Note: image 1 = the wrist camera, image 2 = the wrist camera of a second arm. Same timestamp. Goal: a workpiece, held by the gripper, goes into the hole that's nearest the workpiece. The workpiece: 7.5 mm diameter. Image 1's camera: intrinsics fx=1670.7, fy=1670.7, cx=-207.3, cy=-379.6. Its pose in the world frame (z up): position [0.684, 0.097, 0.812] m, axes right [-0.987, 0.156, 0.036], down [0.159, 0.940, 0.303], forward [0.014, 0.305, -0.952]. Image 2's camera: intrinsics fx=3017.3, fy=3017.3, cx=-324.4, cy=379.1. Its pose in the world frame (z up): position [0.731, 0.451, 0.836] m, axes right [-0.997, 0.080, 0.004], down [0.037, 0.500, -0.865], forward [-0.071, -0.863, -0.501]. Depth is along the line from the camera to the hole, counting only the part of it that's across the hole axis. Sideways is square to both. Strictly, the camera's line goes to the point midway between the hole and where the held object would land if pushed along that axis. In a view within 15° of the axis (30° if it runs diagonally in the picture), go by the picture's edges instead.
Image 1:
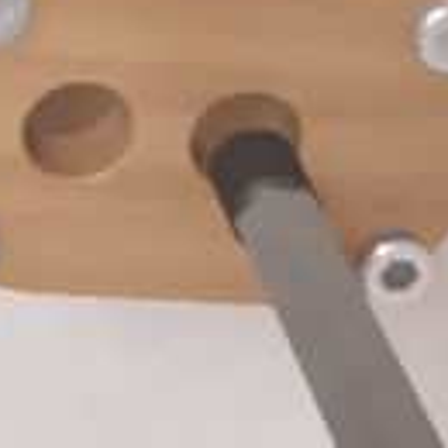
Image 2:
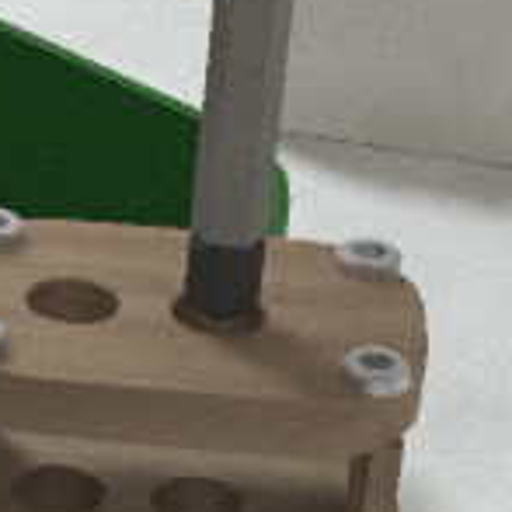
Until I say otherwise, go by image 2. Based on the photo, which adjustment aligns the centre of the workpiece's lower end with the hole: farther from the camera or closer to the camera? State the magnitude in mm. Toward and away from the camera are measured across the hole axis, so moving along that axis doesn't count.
0.9 mm farther
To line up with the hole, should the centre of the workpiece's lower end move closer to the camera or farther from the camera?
Farther
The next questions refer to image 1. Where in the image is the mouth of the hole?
(246, 143)
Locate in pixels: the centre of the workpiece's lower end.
(248, 159)
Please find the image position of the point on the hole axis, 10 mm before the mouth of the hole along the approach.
(283, 217)
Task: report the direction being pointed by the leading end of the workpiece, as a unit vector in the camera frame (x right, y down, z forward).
[-0.04, -0.30, 0.95]
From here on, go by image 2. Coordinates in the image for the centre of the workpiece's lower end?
(220, 306)
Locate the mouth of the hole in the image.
(219, 311)
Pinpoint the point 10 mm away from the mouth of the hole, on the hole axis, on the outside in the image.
(228, 223)
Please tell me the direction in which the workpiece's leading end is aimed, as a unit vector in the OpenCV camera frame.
[0.00, 0.87, 0.50]
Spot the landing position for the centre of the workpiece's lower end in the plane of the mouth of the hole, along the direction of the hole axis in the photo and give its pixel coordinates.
(219, 315)
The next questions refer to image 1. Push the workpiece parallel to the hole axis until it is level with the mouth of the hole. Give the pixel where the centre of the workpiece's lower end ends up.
(245, 151)
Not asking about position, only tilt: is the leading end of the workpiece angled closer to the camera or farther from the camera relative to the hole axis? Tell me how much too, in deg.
0 degrees
